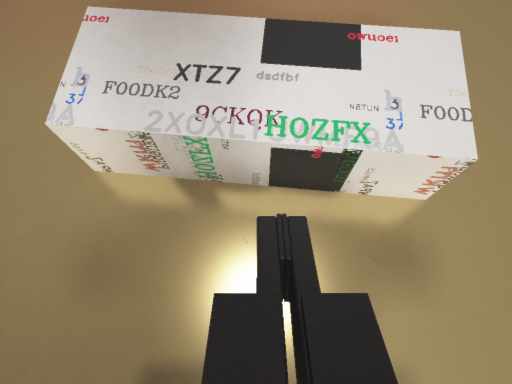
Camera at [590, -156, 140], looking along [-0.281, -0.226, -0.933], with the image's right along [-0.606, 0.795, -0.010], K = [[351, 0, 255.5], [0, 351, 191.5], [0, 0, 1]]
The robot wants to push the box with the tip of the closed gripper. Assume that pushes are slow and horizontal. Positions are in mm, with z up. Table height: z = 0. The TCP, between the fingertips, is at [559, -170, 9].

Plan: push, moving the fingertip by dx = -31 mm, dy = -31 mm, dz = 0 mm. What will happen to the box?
It slides along with almost no turn.

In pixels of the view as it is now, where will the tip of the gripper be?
[264, 135]

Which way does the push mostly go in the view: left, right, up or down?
up

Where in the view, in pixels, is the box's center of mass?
[262, 106]

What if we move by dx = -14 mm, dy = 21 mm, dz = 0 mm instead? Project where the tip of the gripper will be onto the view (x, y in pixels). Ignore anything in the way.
[346, 238]

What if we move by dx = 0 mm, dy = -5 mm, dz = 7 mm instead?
[271, 222]
